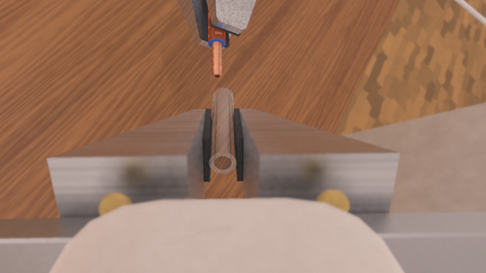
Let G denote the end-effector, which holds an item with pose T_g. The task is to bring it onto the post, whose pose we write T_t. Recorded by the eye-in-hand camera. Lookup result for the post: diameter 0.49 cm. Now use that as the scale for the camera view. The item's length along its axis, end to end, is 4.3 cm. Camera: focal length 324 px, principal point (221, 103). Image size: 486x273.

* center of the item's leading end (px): (223, 96)
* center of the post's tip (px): (216, 76)
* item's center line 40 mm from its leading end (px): (222, 156)
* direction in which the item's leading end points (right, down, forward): [0.01, -0.49, 0.87]
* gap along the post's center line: 9 mm
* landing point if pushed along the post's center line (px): (222, 78)
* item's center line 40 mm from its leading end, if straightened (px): (224, 193)
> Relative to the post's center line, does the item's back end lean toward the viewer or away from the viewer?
toward
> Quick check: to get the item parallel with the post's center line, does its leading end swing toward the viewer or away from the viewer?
toward
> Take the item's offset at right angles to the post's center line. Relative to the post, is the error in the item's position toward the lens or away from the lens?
Away from the lens
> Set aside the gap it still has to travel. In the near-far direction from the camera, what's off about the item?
It's too far from the camera.
